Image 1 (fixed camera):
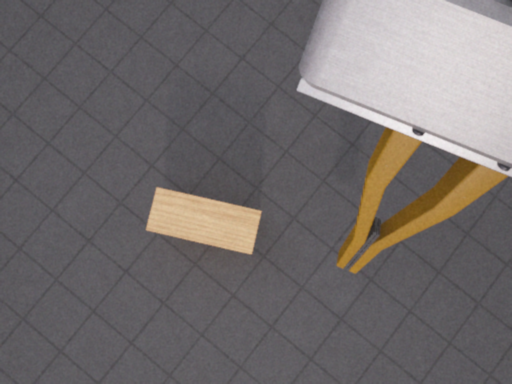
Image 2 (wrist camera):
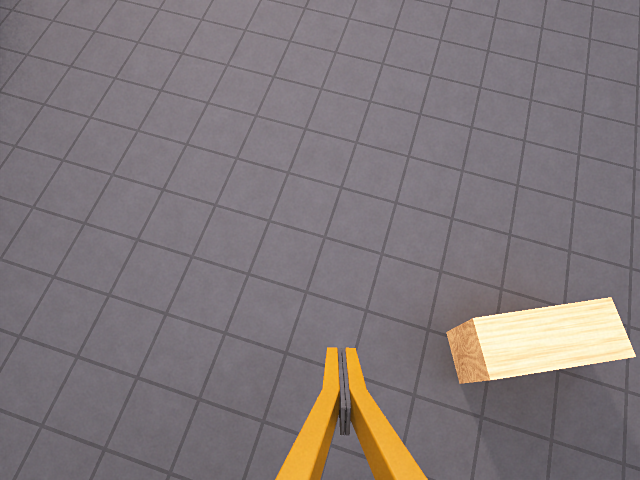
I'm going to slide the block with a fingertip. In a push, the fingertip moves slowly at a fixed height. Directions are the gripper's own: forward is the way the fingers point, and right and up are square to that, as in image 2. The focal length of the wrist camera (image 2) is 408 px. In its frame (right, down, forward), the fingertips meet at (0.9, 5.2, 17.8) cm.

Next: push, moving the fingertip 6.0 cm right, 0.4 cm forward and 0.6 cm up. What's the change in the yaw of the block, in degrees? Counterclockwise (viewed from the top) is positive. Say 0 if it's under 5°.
0
